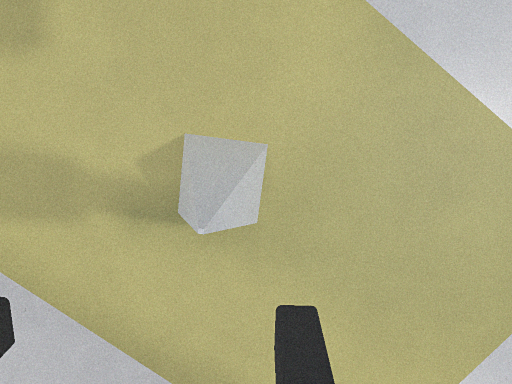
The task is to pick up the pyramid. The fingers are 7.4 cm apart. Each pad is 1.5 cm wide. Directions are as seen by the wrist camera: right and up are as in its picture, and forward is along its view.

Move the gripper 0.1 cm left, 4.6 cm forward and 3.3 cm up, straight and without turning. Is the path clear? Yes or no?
Yes

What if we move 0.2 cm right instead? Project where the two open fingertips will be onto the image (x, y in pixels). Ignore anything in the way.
(23, 319) and (283, 326)

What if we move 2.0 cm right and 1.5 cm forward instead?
(102, 305) and (334, 312)

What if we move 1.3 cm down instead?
(15, 363) and (274, 371)
